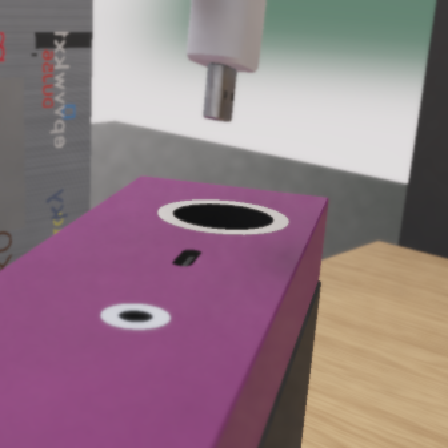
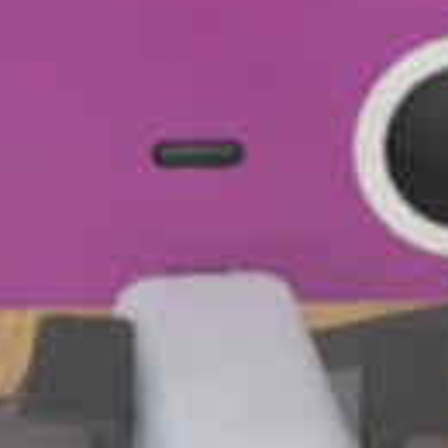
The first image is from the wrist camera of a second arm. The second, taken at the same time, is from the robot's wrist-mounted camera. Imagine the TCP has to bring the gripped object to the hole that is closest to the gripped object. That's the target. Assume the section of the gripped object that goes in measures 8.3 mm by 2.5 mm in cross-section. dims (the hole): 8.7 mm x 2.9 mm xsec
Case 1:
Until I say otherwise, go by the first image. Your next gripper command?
Swing the gripped object's tail end 2.2 deg left and 10.2 deg closer to the camera, pivoting on its tip. Roll it 3.8 deg counterclockwise, as seen from its tail end. Shift the gripped object 2.9 mm left and 0.5 mm farther from the camera. Then guide it straight in.
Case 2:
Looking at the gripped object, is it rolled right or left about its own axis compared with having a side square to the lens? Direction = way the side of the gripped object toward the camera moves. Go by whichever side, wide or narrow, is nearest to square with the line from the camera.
Left
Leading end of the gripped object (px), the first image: [217, 120]
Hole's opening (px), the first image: [187, 257]
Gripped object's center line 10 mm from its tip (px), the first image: [225, 42]
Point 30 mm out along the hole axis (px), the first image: [200, 36]
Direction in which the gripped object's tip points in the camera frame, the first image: [-0.11, 0.97, 0.22]
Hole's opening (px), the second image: [198, 154]
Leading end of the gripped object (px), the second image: [191, 277]
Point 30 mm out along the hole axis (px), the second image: [183, 301]
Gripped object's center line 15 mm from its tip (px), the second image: [218, 359]
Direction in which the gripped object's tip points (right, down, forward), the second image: [-0.17, -0.34, 0.93]
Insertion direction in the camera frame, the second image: [0.01, -0.35, 0.94]
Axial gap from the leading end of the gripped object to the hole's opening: 19.6 mm
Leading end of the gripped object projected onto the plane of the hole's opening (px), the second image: [200, 183]
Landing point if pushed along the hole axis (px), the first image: [207, 260]
